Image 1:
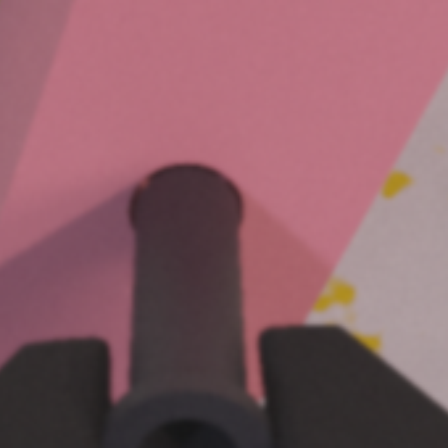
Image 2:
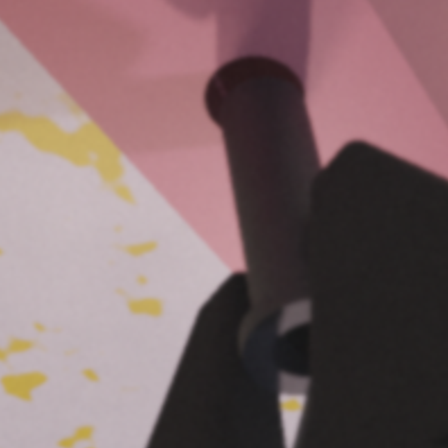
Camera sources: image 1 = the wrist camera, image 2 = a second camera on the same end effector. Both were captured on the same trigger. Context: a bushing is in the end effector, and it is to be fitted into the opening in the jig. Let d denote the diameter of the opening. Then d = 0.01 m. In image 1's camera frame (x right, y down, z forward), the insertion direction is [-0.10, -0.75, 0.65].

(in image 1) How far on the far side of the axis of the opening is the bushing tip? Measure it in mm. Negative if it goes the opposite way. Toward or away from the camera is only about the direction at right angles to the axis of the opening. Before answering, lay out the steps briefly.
Image 1: leading end at (187, 213), opening at (186, 212)
Image 2: leading end at (263, 114), opening at (254, 99)
Let g be the gap along the axis, d the offset away from image 1's camera, and s the offset to the right in image 1
s ≈ 0.1 mm
In image 1 it looks 0.2 mm out along the axis: 0.59 g + 0.8 d = 0.2
In image 2 it looks 1.5 mm out along the axis: 0.58 g - 0.47 d + 0.67 s = 1.5
Solving: g = 1.7 mm, d = -1.0 mm
Answer: -1.0
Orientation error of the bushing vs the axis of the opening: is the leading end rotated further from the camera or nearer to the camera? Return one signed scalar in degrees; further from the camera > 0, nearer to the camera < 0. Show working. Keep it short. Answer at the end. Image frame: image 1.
If it were straight, the bushing would be seen about 37° from end-on
It's seen about 32° from end-on
Its tail end leans 37 - 32 = 5° nearer to the camera, so its leading end points further from the camera
Answer: 5
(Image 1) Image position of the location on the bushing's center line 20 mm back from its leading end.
(187, 357)
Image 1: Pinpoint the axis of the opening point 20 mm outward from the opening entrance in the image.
(198, 369)
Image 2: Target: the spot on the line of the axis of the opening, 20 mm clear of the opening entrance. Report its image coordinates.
(261, 235)
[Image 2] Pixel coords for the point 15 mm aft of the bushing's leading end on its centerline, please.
(285, 216)
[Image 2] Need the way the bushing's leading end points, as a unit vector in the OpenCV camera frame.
[-0.19, -0.76, 0.63]
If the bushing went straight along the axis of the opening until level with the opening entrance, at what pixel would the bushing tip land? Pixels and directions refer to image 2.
(263, 104)
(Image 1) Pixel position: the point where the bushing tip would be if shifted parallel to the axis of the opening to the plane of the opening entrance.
(186, 202)
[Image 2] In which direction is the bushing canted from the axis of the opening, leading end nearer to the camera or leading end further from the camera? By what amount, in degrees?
1° nearer
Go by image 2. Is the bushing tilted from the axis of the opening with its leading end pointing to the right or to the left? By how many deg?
6° left
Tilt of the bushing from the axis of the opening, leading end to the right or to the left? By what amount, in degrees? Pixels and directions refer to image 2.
6° left
